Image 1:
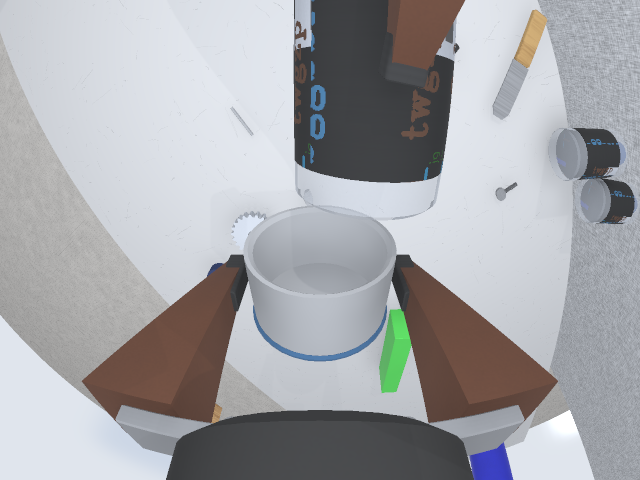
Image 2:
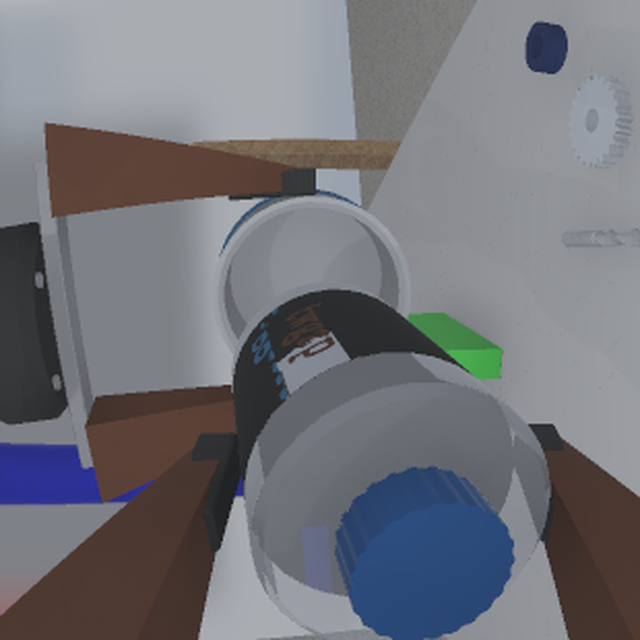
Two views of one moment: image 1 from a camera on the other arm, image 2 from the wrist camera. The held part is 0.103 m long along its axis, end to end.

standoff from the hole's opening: 25 mm
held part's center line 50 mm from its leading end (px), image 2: [360, 439]
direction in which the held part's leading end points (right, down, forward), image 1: [-0.01, 0.86, 0.51]
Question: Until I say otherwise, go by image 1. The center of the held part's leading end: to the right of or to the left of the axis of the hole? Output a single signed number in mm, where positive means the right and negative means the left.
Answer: +18
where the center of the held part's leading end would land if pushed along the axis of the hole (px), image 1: [361, 241]
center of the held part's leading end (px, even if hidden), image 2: [323, 371]
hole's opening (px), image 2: [312, 296]
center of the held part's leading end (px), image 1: [366, 190]
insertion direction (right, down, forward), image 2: [-0.16, -0.38, 0.91]
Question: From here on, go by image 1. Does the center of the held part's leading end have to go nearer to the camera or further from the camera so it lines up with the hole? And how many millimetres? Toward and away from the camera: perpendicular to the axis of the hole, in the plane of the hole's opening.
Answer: nearer, 2 mm
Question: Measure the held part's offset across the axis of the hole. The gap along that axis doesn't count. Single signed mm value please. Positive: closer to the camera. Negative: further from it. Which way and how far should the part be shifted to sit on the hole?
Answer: 2
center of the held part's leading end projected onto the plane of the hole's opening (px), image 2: [317, 348]
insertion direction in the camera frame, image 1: [0.00, 0.81, 0.58]
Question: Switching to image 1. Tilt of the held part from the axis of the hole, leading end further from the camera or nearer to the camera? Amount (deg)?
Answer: nearer, 5 deg
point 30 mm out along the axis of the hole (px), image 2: [319, 316]
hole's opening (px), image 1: [319, 242]
